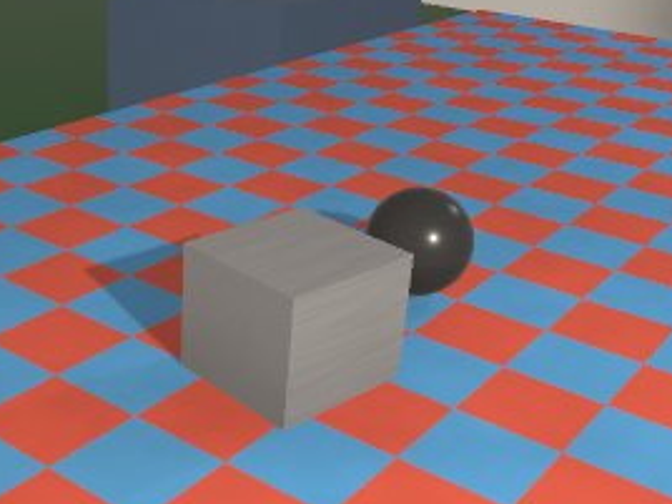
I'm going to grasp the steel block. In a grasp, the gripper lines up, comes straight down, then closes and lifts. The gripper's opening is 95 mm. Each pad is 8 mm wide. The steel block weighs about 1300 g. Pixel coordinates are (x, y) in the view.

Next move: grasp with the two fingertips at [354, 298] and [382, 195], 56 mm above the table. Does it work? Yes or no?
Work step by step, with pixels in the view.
Way in: clear.
Between the pads: nothing. They close 5 mm short of it.
Answer: No
